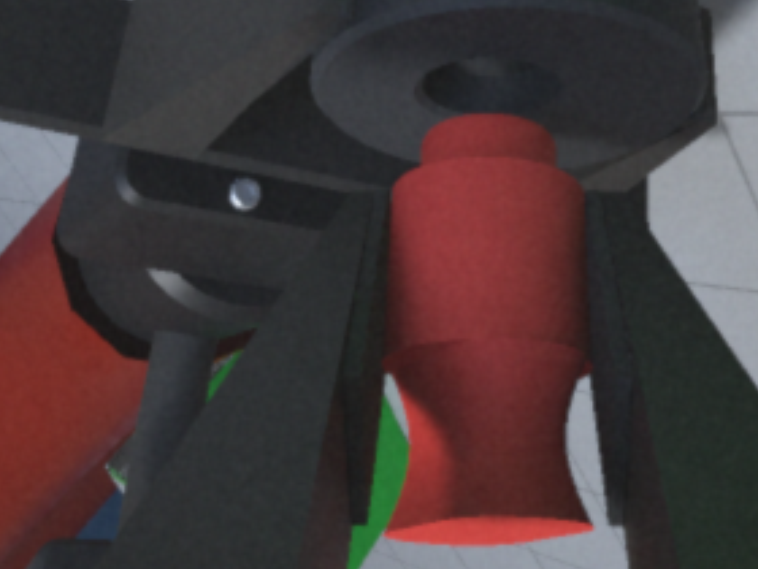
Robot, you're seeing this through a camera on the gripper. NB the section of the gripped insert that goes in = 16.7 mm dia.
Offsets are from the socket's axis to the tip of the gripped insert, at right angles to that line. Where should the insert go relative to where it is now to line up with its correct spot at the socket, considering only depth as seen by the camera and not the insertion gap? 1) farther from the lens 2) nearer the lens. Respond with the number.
1
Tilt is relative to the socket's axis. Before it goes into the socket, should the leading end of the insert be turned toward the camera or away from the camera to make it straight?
toward
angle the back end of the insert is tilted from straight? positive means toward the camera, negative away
+2°
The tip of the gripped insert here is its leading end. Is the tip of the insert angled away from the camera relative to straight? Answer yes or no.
yes
